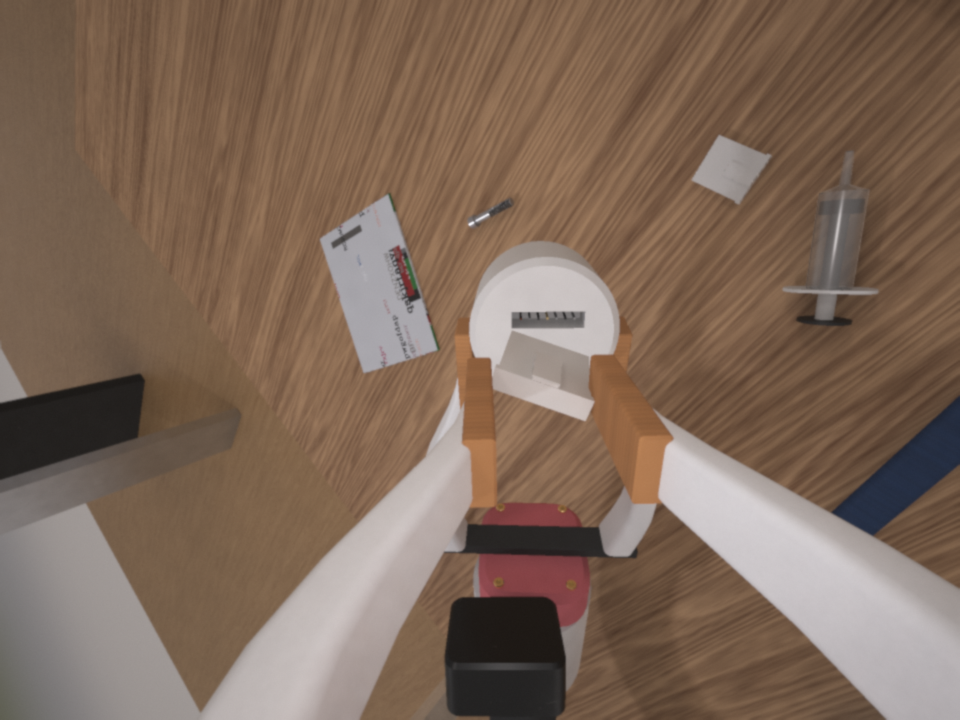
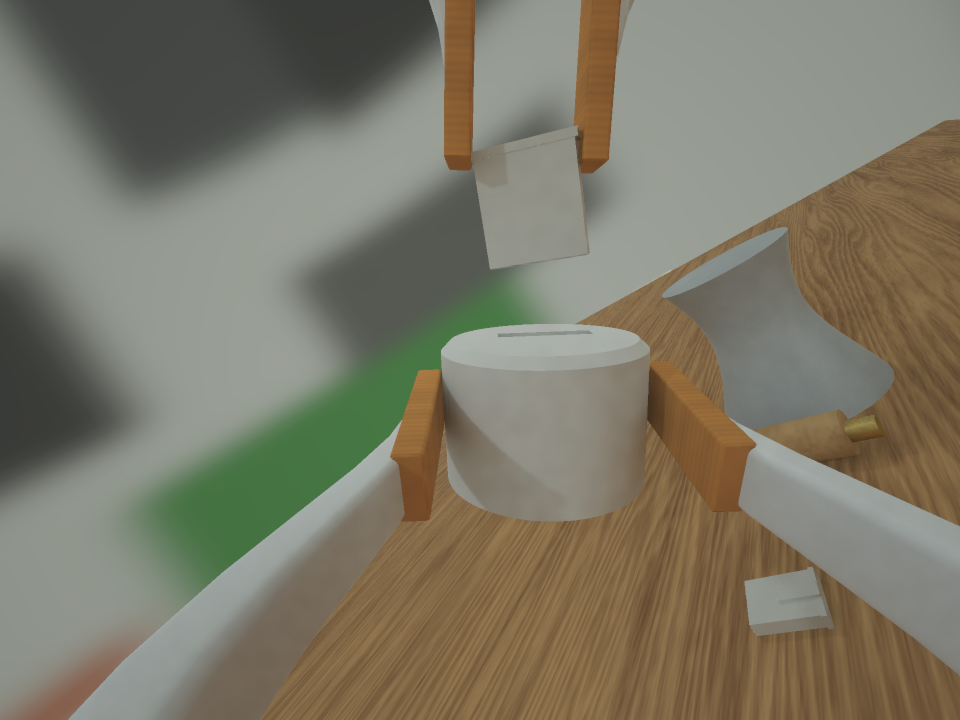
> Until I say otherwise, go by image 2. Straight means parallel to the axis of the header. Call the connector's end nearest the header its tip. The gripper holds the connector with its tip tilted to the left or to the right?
The tip is tilted to the right.
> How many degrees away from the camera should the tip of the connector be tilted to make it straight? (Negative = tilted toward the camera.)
-2.0°
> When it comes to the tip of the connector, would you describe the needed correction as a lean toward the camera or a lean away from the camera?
Toward
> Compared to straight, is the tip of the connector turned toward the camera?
No
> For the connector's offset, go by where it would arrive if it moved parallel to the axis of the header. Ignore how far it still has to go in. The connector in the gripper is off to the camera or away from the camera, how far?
To the camera, 3.8 mm.
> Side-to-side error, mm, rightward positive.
-1.0 mm
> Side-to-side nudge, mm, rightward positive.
1.0 mm
